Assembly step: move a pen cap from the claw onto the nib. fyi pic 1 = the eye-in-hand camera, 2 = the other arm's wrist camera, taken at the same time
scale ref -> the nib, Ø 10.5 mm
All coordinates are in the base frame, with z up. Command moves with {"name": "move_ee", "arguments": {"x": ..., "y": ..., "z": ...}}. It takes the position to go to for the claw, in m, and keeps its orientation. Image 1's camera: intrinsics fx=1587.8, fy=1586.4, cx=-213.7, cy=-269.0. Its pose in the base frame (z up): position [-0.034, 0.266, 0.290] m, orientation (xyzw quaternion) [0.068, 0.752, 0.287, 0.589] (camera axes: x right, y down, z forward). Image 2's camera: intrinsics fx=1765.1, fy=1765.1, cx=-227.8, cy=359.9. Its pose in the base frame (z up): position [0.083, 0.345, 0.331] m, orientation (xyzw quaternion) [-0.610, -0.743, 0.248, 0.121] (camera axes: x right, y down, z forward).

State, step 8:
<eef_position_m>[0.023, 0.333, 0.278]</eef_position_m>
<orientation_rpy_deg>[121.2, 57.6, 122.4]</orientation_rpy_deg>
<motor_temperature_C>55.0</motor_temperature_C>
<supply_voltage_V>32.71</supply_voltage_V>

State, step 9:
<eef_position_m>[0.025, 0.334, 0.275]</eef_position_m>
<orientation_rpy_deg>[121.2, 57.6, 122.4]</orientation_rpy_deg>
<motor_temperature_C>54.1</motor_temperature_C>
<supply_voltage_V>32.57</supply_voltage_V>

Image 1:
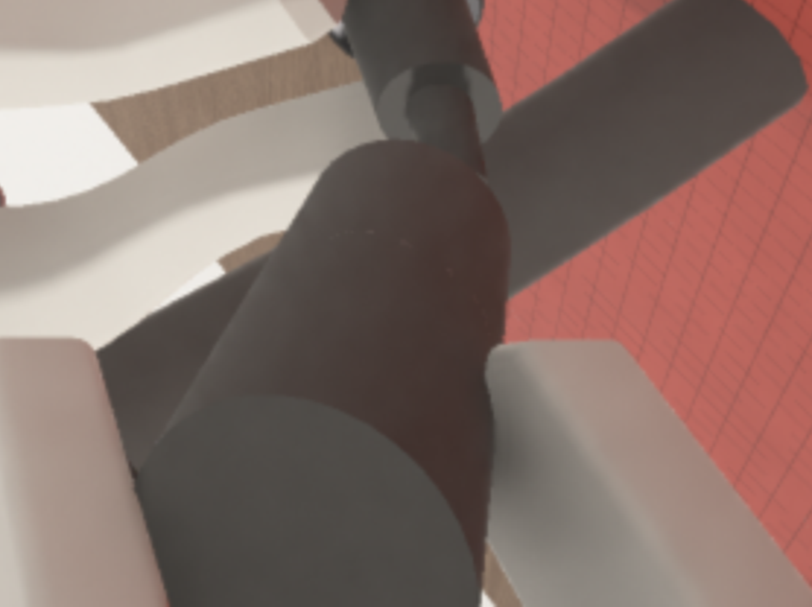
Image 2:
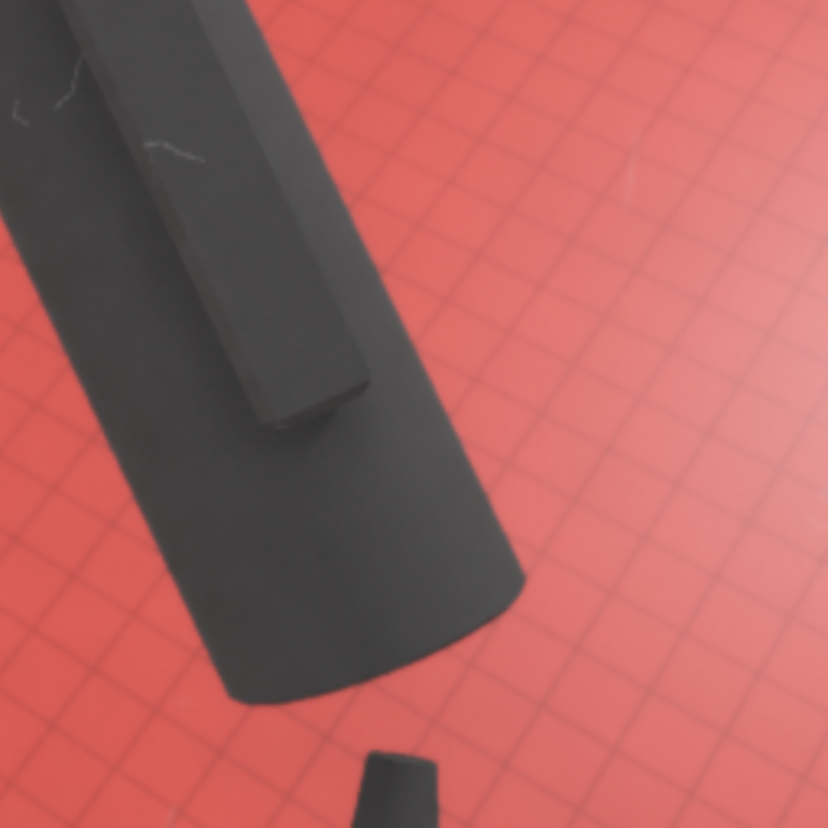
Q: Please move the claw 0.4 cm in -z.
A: {"name": "move_ee", "arguments": {"x": 0.025, "y": 0.334, "z": 0.271}}
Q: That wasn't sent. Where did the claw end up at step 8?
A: [0.023, 0.333, 0.278]
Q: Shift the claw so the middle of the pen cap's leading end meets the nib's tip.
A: {"name": "move_ee", "arguments": {"x": 0.028, "y": 0.336, "z": 0.268}}
